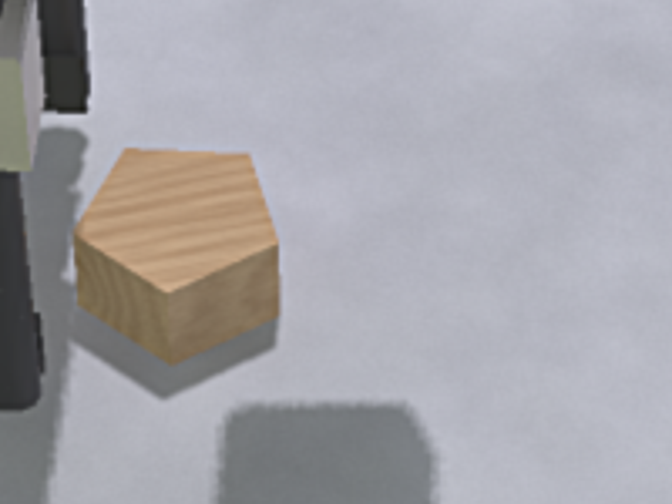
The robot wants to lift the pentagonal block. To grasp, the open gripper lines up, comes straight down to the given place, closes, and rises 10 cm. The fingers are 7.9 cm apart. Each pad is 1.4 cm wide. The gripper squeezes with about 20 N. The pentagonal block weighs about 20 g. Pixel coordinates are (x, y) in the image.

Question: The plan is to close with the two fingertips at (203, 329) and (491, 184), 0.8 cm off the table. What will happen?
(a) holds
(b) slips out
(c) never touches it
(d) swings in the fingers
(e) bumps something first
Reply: e
